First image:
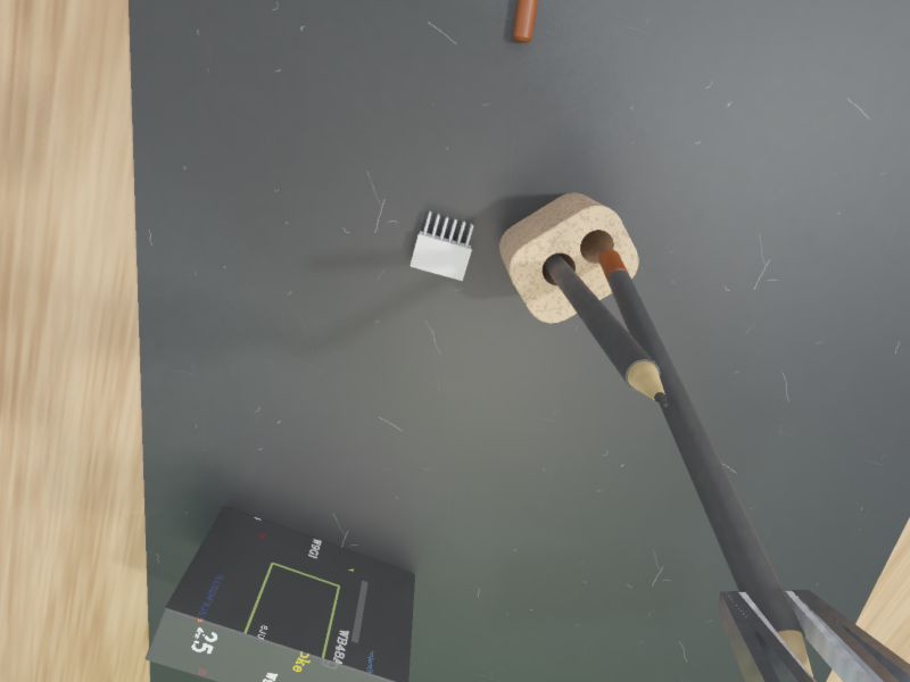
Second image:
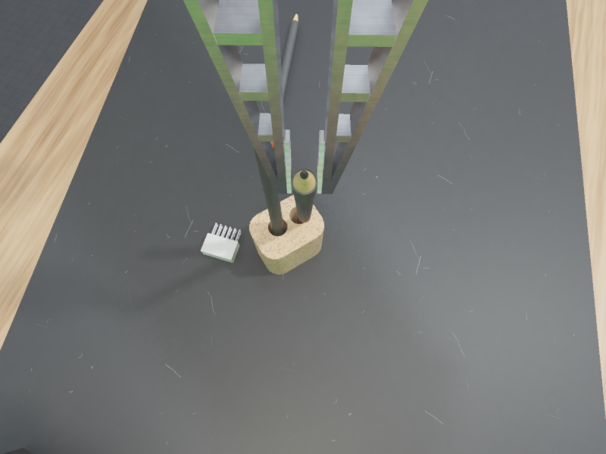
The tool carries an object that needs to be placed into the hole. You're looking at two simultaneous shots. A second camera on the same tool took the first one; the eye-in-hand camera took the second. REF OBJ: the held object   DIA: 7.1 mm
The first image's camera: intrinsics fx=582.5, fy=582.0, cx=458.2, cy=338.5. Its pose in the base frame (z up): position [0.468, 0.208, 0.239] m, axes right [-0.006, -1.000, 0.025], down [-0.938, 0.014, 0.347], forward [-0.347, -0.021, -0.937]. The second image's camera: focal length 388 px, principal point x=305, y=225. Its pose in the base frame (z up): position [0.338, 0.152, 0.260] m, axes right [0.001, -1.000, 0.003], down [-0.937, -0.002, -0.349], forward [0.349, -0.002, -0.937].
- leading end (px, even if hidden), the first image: x=608, y=257
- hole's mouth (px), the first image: x=597, y=246
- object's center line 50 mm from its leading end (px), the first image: x=650, y=348
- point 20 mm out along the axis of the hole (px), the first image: x=612, y=259
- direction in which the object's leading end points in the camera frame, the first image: [-0.03, -0.61, 0.79]
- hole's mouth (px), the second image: x=299, y=215
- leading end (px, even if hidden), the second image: x=304, y=217
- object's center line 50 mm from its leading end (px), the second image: x=304, y=209
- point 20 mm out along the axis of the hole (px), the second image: x=298, y=201
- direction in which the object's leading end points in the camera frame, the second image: [0.00, 0.05, 1.00]
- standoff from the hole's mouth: 4.0 mm
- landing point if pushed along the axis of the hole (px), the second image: x=304, y=219
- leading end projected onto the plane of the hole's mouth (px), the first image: x=605, y=255
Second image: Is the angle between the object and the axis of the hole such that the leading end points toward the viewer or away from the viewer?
away
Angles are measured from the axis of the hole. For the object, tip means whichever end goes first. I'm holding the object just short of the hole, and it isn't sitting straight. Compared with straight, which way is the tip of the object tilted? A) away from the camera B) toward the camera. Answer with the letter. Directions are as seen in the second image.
A
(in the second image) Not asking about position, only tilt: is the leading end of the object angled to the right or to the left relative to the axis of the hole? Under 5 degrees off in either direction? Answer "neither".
neither
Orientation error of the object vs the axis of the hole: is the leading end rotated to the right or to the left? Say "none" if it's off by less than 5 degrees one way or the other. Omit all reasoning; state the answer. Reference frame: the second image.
none
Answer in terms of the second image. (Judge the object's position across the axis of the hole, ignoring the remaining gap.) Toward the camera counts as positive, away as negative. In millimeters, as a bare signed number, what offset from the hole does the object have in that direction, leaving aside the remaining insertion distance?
3.0
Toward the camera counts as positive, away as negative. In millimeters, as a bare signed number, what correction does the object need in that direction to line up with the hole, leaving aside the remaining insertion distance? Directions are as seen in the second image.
-3.0
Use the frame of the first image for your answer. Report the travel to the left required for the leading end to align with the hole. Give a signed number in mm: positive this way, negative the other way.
+3.3
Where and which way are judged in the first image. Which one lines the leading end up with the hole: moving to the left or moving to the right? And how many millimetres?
left, 3.3 mm
